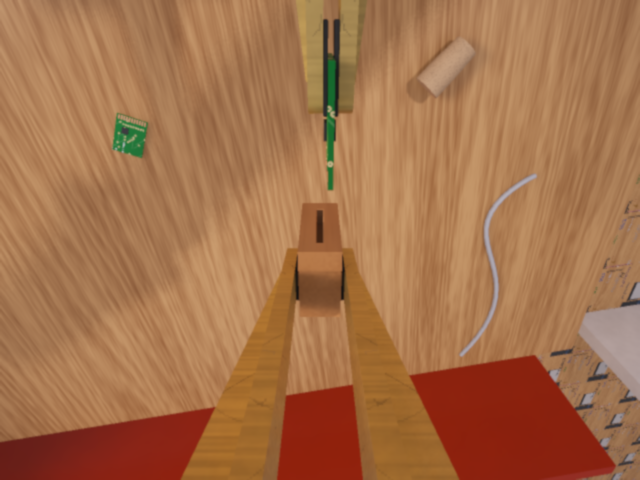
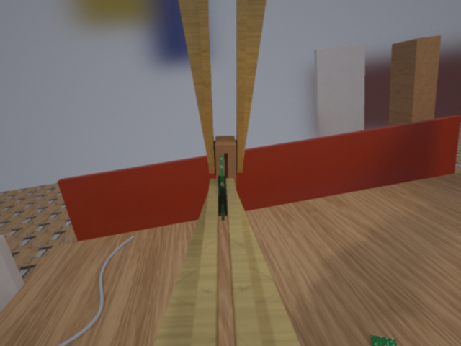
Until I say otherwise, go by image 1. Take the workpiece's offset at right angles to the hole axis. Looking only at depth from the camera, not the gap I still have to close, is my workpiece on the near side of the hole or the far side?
It's on the near side.

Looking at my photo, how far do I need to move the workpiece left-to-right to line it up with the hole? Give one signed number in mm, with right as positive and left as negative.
-3 mm

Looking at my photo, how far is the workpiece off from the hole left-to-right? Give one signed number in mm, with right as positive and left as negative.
+3 mm
